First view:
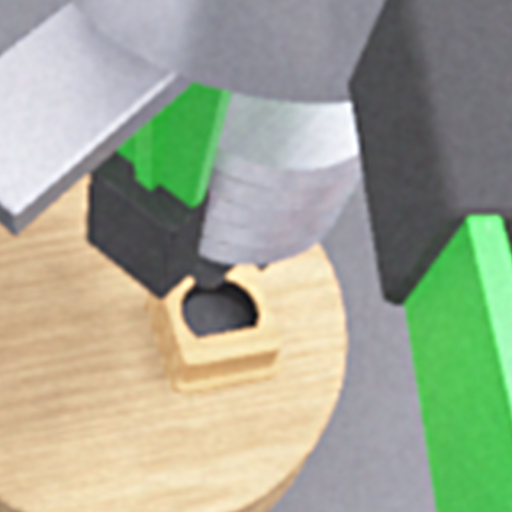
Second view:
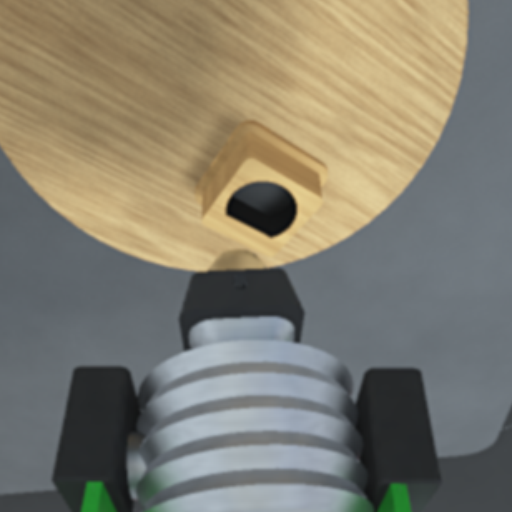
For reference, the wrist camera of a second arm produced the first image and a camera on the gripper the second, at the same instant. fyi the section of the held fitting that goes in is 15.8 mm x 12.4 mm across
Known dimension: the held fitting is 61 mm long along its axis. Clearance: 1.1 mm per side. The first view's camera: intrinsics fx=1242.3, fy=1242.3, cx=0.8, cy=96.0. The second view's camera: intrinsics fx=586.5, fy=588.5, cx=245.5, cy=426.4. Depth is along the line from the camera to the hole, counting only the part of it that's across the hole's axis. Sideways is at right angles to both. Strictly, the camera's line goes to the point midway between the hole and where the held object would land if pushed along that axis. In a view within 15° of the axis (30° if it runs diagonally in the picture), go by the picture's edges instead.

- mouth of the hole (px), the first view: [220, 311]
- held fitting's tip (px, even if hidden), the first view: [196, 257]
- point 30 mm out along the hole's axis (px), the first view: [243, 241]
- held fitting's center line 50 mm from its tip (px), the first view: [259, 116]
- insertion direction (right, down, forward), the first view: [-0.02, 0.62, 0.79]
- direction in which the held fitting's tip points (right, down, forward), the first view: [-0.10, 0.60, 0.79]
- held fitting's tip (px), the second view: [236, 265]
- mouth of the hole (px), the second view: [261, 211]
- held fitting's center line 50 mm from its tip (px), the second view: [251, 480]
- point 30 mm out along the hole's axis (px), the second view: [265, 305]
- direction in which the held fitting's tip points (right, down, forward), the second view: [-0.06, -0.90, 0.43]
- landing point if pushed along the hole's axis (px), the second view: [235, 192]
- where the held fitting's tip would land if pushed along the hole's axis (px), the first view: [181, 311]

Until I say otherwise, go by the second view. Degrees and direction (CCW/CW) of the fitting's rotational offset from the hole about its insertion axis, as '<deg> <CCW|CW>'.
33 CCW

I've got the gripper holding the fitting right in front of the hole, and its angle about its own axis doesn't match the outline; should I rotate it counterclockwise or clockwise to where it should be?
Rotate it 33° clockwise.

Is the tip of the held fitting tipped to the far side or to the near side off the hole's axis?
near side

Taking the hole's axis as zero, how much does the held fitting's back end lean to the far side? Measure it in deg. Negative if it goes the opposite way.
4

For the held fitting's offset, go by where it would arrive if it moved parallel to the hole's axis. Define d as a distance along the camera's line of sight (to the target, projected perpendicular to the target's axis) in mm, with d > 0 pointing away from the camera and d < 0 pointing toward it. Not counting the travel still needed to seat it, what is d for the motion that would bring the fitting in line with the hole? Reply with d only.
6.1
